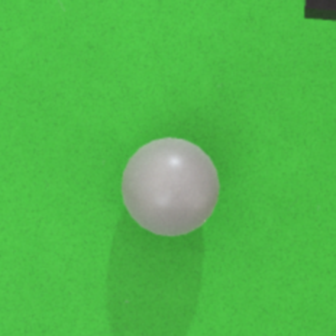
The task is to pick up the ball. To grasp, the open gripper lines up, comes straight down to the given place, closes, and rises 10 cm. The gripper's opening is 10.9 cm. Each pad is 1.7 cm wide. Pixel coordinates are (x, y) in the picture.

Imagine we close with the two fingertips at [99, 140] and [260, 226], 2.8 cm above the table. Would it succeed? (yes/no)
yes
